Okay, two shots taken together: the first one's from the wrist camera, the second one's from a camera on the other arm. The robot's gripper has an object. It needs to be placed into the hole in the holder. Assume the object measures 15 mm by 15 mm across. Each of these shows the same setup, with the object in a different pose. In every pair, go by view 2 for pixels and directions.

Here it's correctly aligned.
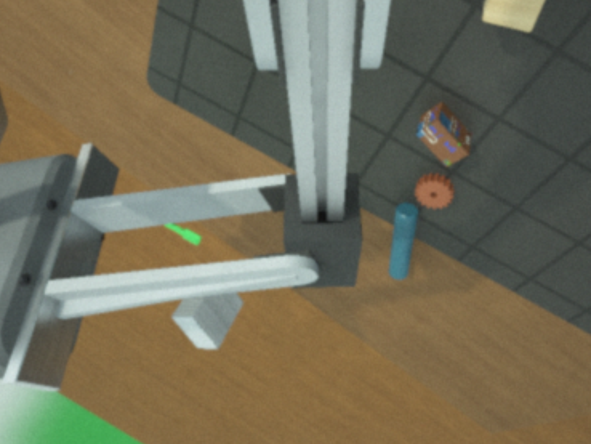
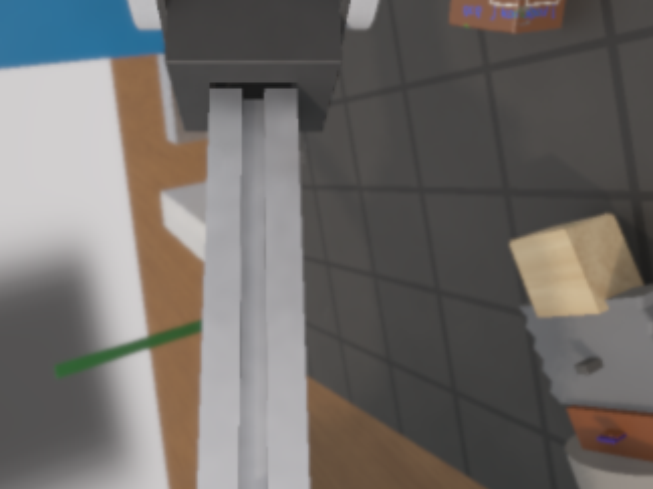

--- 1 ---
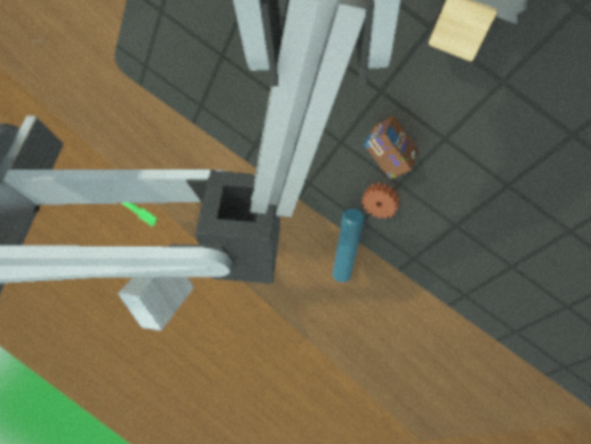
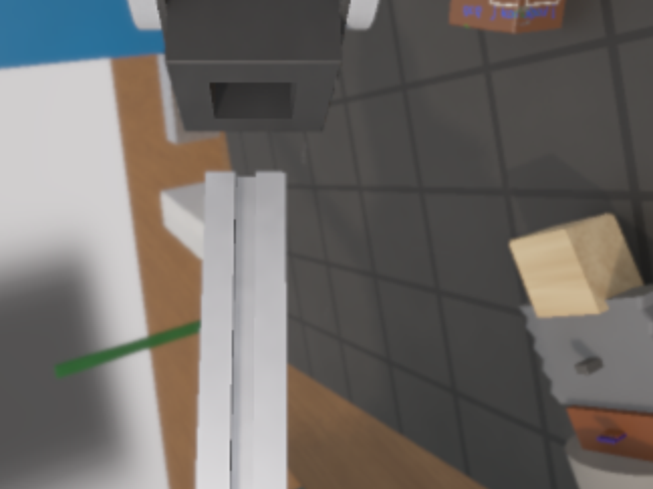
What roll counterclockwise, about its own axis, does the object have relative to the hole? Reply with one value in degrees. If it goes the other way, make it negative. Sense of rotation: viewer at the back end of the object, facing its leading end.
2
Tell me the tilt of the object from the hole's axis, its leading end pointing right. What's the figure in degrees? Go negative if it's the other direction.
1
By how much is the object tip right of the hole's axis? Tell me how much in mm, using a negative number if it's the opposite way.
-1.2
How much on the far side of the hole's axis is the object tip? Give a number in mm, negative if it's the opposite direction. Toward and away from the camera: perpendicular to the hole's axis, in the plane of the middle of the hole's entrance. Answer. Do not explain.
13.6
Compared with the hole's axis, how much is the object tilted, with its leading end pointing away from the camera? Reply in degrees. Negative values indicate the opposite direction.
-8
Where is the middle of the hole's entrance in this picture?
x=253, y=102
